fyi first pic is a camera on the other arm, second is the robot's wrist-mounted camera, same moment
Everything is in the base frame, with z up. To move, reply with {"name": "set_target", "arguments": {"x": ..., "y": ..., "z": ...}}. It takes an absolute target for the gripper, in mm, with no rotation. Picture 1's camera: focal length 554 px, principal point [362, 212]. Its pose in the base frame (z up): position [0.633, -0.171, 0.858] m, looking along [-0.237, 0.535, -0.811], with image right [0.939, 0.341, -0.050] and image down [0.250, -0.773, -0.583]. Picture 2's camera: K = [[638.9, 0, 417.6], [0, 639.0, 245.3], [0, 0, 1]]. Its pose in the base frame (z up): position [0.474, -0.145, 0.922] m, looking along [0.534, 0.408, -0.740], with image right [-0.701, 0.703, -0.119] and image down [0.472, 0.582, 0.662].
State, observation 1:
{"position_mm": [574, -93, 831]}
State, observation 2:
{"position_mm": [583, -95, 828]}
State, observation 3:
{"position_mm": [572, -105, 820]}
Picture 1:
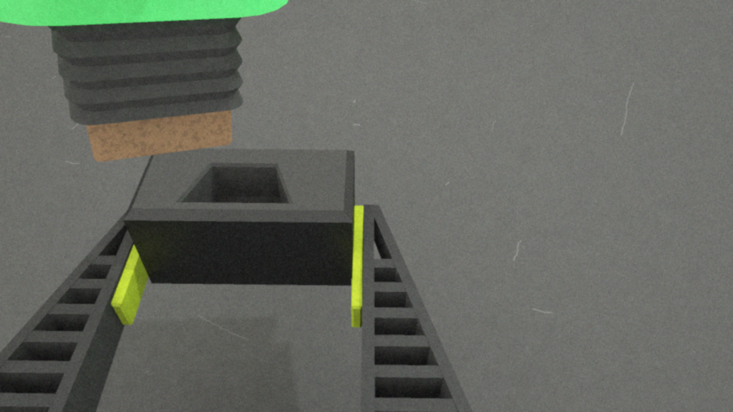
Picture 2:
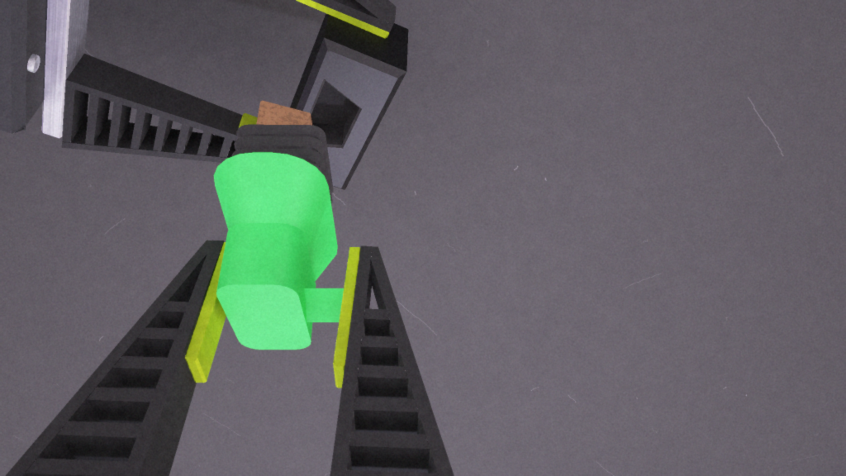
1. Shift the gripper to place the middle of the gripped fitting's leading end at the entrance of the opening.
{"name": "set_target", "arguments": {"x": 577, "y": -95, "z": 796}}
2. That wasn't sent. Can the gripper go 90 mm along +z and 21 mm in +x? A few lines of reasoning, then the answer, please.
Now at [572, -105, 820]
Move by [21, 0, 90]
x: 572 + 21 = 593
y: -105 + 0 = -105
z: 820 + 90 = 910
Final answer: {"name": "set_target", "arguments": {"x": 593, "y": -105, "z": 910}}
